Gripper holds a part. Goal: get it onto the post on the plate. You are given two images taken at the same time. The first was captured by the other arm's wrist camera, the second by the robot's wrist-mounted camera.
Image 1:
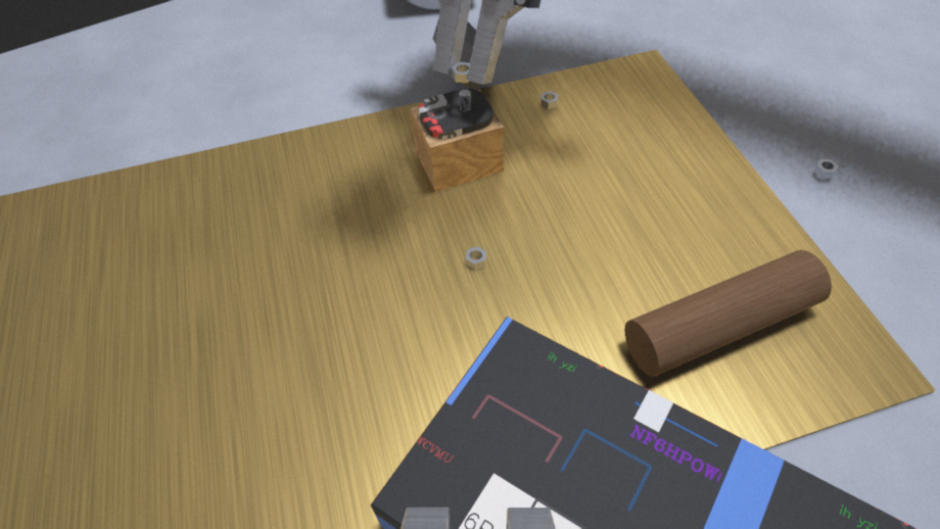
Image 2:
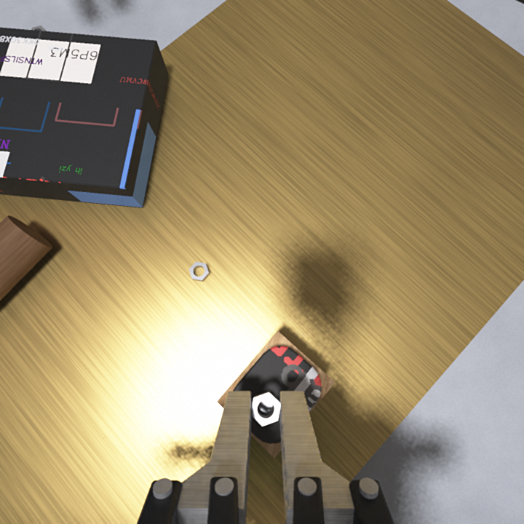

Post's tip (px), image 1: (464, 92)
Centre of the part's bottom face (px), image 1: (463, 76)
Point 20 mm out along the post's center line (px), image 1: (462, 59)
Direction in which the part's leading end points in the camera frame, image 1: [0.03, 0.61, 0.79]
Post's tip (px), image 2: (265, 404)
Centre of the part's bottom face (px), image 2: (265, 406)
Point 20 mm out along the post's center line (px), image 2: (265, 414)
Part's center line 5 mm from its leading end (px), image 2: (265, 409)
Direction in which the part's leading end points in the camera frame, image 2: [0.00, 0.23, 0.97]
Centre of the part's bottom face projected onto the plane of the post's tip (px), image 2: (265, 402)
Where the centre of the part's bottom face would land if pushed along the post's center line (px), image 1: (464, 93)
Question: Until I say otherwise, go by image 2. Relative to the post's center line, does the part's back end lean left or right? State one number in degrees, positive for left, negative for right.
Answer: 0
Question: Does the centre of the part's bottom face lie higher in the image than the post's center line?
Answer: Yes
